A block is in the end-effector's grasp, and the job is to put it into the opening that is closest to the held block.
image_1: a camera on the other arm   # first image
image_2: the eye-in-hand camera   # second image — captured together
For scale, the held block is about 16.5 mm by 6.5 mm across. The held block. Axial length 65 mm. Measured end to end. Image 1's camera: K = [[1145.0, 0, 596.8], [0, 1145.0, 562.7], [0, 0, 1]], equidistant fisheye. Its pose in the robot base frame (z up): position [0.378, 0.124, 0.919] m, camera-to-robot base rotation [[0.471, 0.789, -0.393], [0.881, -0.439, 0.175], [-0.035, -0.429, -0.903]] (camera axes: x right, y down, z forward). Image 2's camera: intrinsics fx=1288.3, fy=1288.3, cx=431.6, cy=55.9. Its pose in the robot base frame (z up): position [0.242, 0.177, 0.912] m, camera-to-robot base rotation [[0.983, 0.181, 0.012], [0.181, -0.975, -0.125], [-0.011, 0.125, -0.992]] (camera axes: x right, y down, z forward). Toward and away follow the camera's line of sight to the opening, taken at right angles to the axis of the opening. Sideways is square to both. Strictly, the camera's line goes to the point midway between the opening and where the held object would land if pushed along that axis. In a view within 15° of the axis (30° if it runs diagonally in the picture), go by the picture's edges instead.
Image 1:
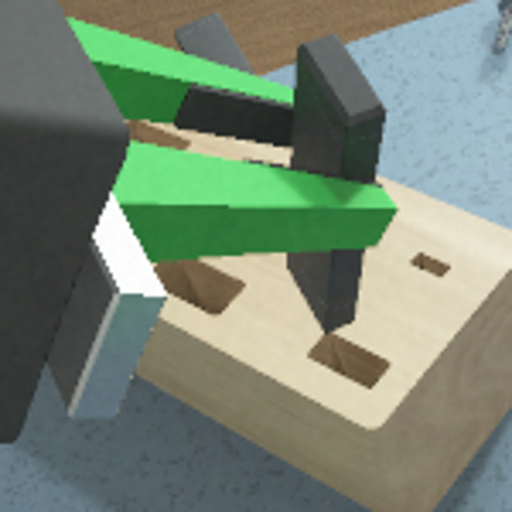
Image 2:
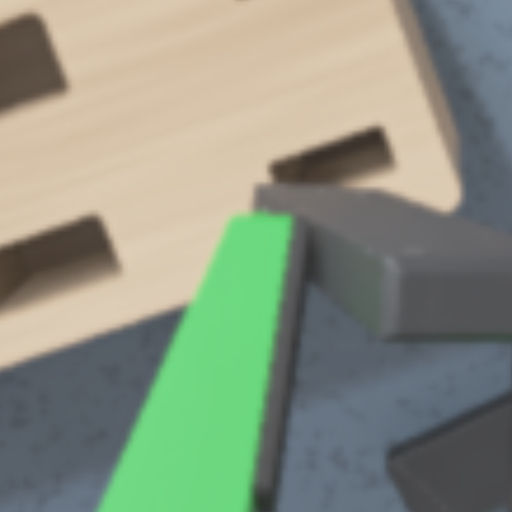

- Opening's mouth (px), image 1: [348, 359]
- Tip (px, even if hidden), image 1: [320, 295]
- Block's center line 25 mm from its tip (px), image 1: [326, 224]
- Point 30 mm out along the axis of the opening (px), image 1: [313, 264]
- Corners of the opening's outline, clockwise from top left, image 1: [327, 330], [393, 363], [370, 390], [304, 356]
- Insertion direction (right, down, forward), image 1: [0.03, 0.43, 0.90]
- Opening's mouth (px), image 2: [332, 168]
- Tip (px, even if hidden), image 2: [316, 211]
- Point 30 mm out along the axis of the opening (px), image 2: [310, 222]
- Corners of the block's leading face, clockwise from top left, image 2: [257, 188], [377, 192], [374, 233], [254, 230]
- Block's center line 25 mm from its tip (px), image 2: [365, 236]
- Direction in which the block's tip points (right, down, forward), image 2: [-0.29, 0.01, 0.96]
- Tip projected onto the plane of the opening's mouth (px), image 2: [332, 173]
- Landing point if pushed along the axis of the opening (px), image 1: [344, 361]
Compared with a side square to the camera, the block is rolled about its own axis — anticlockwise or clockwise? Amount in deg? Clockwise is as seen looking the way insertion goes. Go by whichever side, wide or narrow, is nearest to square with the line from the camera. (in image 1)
31 degrees anticlockwise
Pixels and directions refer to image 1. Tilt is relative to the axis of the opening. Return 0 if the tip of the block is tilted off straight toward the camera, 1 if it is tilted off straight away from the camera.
1
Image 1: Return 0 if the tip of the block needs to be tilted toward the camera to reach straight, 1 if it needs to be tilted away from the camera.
0
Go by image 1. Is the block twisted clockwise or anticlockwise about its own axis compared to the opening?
Clockwise
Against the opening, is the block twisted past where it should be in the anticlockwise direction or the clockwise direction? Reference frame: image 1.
clockwise
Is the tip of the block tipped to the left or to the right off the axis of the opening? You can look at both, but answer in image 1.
Left
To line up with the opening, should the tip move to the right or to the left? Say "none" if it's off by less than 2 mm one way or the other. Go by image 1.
none
